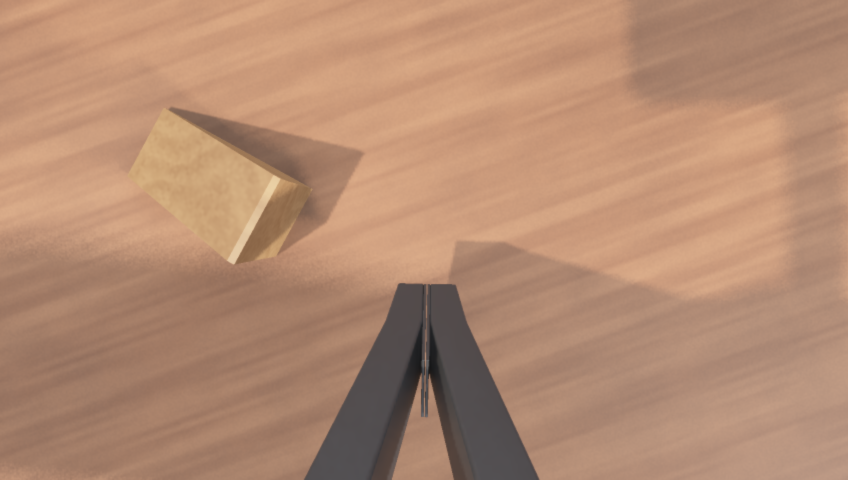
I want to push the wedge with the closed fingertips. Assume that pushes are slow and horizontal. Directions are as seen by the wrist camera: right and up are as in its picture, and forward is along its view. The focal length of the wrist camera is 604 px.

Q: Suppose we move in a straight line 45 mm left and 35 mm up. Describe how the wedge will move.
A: It slides, and turns counterclockwise by about 25° (seen from above).

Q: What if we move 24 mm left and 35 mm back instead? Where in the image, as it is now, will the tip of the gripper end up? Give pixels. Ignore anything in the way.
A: (311, 329)
